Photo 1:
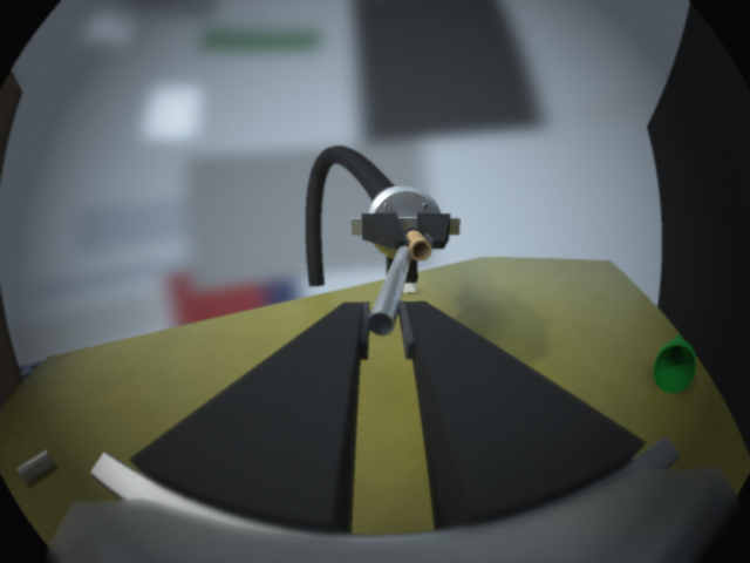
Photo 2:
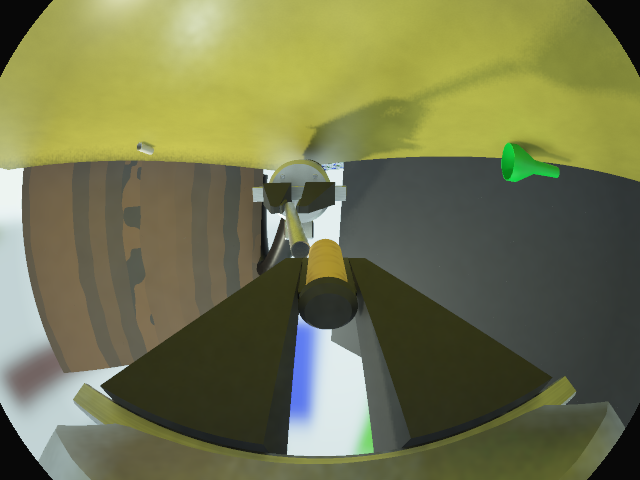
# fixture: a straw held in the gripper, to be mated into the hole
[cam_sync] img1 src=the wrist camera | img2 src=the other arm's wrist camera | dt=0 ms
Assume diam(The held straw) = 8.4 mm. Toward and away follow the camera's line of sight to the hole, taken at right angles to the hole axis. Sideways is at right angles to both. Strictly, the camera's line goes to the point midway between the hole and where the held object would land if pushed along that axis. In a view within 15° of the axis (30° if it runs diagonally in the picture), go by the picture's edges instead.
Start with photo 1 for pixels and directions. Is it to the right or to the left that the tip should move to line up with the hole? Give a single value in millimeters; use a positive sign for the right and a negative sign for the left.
+9
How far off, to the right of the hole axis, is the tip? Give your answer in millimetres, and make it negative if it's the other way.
-9
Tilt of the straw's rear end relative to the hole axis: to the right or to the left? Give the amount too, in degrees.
9° left
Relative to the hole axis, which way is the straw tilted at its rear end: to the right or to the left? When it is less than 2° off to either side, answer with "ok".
Left
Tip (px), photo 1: [404, 252]
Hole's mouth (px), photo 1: [421, 250]
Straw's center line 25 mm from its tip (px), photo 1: [400, 265]
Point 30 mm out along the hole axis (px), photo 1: [431, 266]
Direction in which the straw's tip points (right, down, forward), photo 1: [0.19, -0.36, 0.92]
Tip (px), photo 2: [300, 250]
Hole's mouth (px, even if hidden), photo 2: [325, 253]
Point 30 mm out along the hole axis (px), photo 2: [324, 230]
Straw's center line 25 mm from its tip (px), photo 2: [295, 231]
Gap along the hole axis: 1 mm
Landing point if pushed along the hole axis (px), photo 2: [300, 251]
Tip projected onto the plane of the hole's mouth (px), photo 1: [404, 252]
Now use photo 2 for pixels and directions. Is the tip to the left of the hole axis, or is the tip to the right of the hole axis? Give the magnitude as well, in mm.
10 mm left
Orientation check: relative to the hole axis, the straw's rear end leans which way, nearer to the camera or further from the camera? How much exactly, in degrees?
1° further
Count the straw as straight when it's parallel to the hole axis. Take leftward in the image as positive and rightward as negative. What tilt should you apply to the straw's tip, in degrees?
11°
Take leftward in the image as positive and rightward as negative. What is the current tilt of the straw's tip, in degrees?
-11°
